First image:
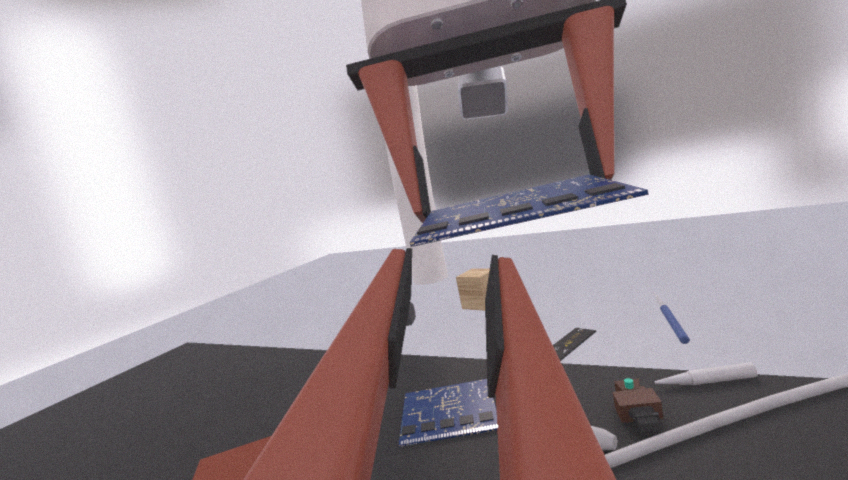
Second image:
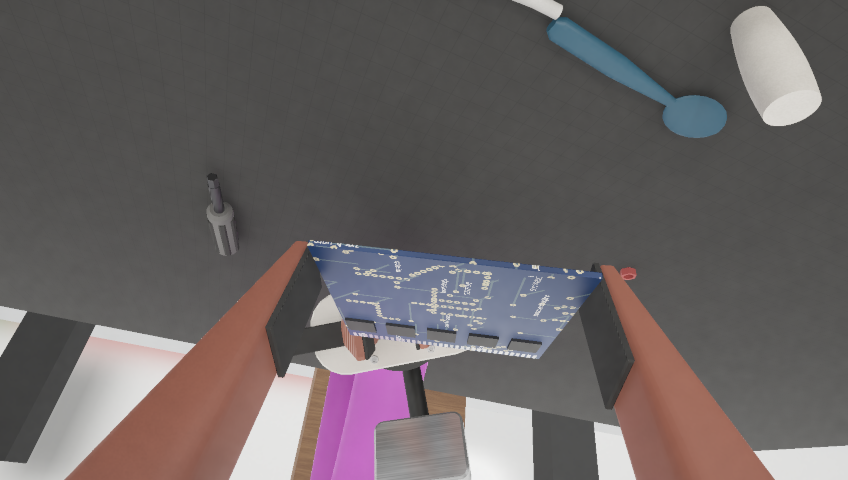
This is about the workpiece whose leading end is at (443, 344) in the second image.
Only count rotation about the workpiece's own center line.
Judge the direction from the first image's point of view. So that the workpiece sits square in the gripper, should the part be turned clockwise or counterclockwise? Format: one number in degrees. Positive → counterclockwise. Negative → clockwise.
-2

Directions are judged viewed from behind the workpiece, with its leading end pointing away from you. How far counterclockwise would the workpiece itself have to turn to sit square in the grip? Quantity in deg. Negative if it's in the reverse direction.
2
